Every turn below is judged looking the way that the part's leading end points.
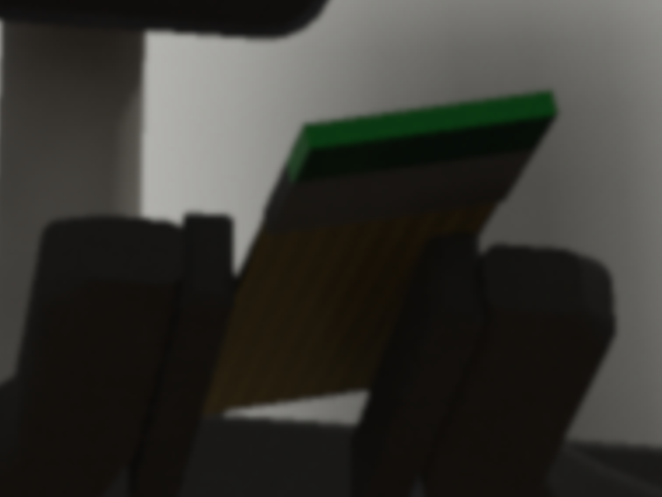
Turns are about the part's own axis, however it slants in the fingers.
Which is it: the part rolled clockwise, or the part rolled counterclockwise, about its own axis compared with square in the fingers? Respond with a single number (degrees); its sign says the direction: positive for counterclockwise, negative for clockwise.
-14
